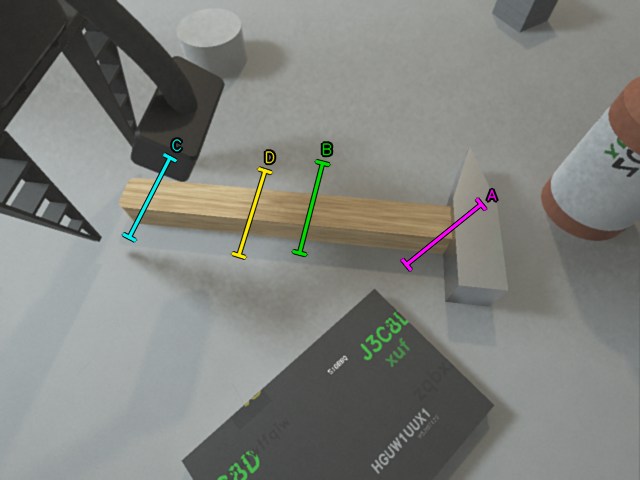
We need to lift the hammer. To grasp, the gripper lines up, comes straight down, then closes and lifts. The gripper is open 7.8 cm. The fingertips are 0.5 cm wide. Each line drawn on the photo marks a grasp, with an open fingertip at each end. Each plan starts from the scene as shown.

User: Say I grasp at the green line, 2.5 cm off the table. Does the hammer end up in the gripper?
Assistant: No

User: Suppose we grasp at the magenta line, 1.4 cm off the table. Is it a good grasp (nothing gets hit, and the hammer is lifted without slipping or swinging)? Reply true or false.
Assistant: false
